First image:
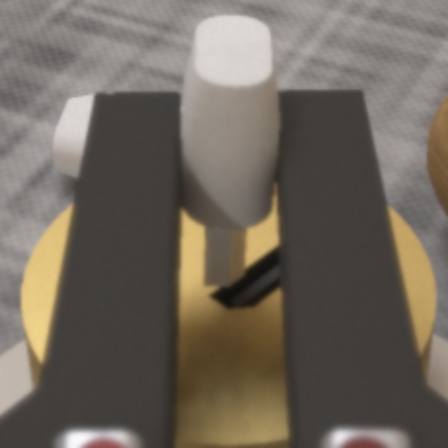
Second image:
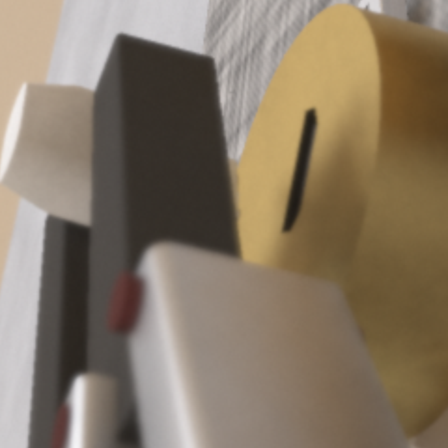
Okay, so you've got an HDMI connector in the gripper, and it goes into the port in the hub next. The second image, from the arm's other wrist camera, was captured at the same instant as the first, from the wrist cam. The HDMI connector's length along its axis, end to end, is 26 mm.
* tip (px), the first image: [223, 246]
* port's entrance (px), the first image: [267, 274]
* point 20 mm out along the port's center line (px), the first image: [268, 141]
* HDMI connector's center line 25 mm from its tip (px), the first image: [232, 60]
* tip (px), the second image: [231, 201]
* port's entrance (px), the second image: [301, 169]
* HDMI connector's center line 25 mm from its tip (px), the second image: [24, 135]
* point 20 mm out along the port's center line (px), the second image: [135, 126]
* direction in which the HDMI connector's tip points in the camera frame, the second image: [0.94, 0.30, 0.17]
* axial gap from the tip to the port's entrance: 7 mm
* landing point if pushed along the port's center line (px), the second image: [286, 215]
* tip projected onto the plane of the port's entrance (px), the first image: [224, 290]
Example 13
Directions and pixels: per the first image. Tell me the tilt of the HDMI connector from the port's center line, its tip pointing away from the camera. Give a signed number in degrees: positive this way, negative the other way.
-2
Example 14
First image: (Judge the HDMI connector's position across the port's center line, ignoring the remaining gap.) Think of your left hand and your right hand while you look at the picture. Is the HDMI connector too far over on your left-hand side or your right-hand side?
It's too far over on the left-hand side.
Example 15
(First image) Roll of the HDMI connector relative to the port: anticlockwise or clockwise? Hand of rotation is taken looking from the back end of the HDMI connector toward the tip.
anticlockwise
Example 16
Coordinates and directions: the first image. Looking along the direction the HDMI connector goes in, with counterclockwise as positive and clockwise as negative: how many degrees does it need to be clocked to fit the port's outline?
-44°
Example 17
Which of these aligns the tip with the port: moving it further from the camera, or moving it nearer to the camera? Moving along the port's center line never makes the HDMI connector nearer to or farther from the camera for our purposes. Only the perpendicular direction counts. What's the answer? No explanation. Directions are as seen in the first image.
further
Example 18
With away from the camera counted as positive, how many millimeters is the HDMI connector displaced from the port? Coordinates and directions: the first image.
-3 mm
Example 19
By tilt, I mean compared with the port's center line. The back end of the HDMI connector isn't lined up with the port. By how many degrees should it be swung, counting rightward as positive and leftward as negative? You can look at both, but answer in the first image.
-3°
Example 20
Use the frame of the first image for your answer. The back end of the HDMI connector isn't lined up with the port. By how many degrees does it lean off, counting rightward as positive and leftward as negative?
+3°
